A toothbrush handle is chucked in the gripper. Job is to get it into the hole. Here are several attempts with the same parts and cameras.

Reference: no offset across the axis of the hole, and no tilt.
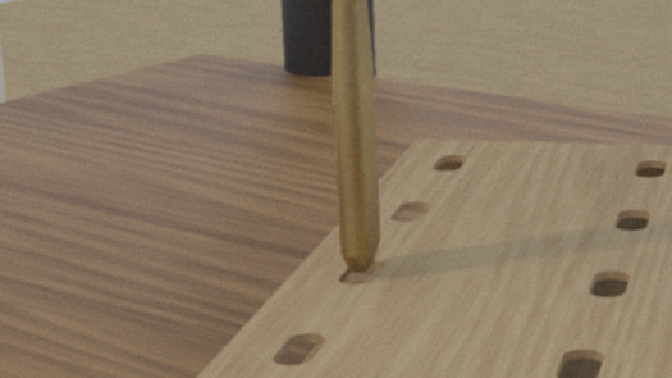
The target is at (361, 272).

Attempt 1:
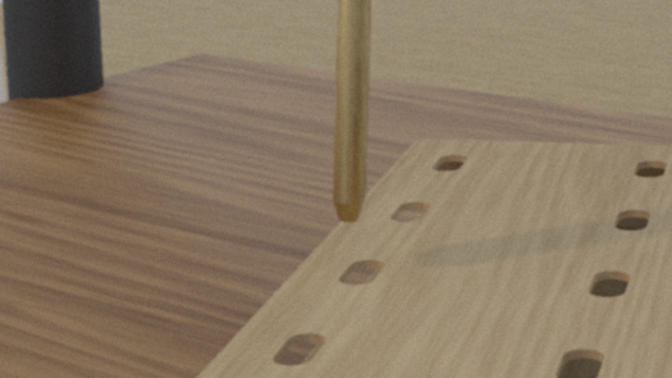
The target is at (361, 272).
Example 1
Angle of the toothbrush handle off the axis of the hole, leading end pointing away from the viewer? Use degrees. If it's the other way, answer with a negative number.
-7.2

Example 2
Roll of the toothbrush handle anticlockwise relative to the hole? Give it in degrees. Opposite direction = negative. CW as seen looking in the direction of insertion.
10.3

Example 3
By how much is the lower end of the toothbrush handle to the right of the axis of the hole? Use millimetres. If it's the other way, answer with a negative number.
-2.0

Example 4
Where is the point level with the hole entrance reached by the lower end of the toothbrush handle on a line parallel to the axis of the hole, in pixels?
(351, 270)

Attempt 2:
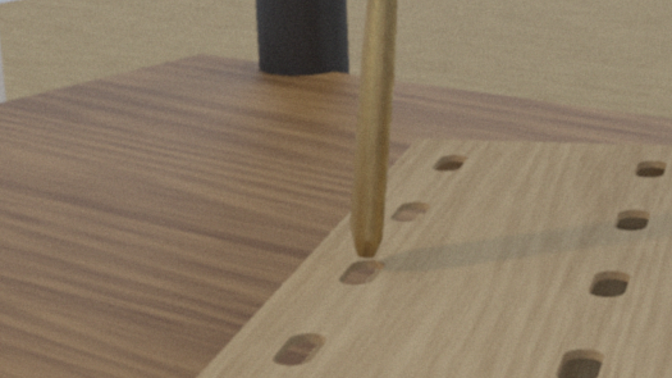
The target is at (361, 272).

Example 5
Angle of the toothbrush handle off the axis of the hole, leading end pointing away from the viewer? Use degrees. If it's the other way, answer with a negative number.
-2.8

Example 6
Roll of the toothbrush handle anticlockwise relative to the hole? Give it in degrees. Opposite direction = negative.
20.8

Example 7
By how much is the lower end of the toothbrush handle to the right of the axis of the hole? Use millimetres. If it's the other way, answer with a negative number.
0.7

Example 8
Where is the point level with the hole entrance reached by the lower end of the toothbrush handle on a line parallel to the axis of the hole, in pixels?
(365, 268)

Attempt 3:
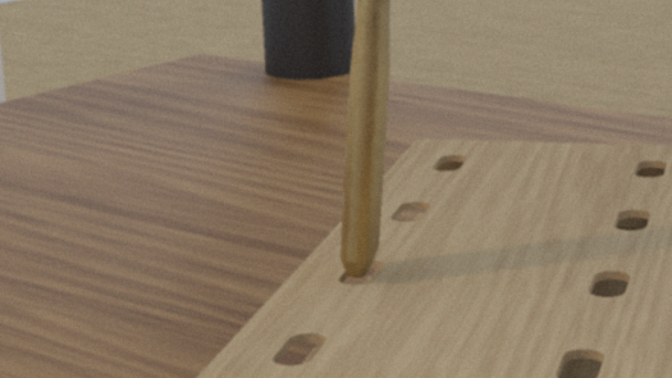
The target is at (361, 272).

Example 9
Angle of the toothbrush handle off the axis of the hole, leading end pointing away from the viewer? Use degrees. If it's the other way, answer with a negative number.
1.3

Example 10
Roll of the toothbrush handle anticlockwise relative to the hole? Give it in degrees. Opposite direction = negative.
1.9

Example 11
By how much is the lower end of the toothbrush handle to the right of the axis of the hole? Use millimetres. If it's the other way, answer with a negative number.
-0.6

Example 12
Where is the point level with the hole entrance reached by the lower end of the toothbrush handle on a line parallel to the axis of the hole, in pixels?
(359, 277)

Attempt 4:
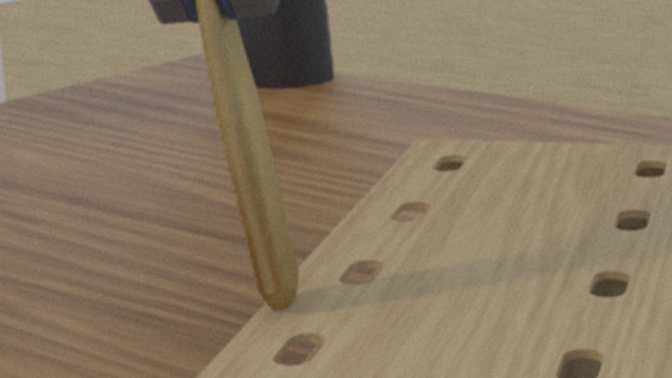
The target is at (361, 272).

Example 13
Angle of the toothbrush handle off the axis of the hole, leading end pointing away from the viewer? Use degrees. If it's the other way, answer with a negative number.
-3.5

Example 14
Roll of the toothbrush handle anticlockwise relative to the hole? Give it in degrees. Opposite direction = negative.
4.6

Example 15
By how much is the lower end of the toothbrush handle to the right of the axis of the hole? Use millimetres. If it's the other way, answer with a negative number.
-14.5

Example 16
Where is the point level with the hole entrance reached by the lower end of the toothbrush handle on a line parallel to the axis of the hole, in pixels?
(284, 305)

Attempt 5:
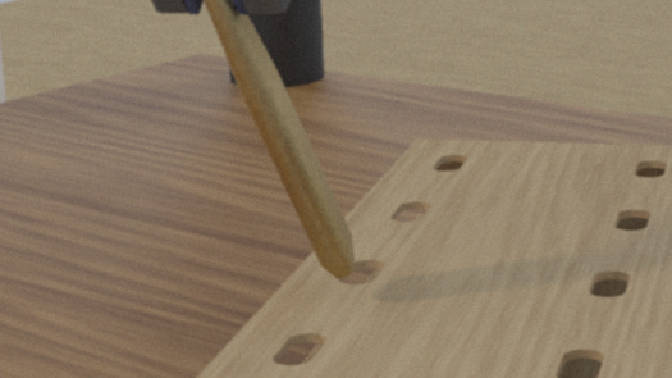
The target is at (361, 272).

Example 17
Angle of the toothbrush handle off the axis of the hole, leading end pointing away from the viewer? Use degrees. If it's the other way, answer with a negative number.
5.7

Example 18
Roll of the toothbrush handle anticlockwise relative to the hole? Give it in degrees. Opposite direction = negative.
11.2

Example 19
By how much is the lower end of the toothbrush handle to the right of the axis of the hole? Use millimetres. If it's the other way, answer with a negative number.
-3.0

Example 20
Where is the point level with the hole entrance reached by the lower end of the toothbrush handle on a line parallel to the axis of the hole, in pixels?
(346, 297)

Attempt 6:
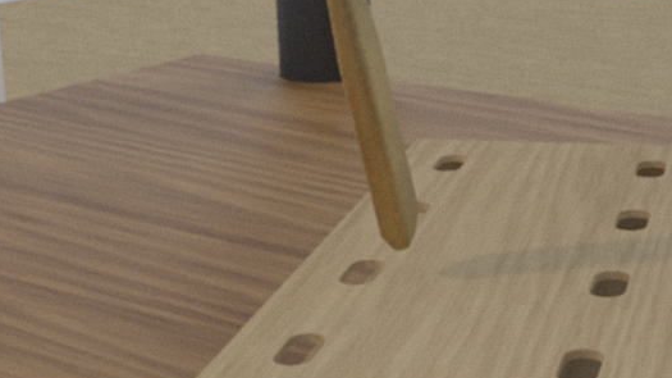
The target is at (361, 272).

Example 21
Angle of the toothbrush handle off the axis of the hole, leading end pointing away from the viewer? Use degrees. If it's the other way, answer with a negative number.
10.5

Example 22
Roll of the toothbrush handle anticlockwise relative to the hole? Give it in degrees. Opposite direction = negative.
-0.3

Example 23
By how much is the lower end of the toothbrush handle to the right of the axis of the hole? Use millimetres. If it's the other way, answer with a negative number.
8.2

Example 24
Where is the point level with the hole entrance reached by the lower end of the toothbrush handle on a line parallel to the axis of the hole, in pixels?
(405, 275)

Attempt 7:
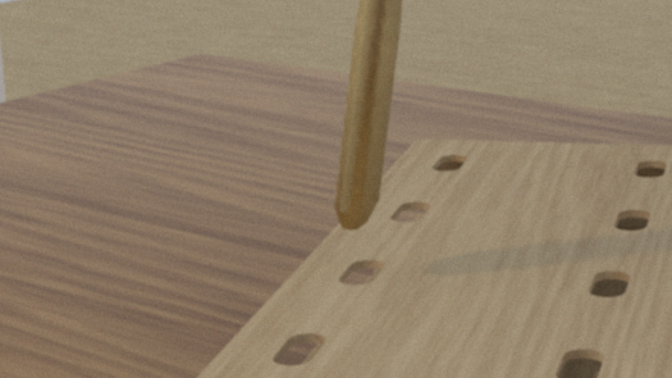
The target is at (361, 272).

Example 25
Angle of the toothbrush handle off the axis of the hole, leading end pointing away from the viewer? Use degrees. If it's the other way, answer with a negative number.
2.2

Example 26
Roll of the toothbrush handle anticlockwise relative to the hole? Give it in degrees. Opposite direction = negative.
-6.0

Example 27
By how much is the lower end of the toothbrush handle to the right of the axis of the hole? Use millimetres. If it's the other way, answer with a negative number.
-1.0

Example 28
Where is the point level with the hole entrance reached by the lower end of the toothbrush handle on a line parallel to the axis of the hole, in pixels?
(356, 278)
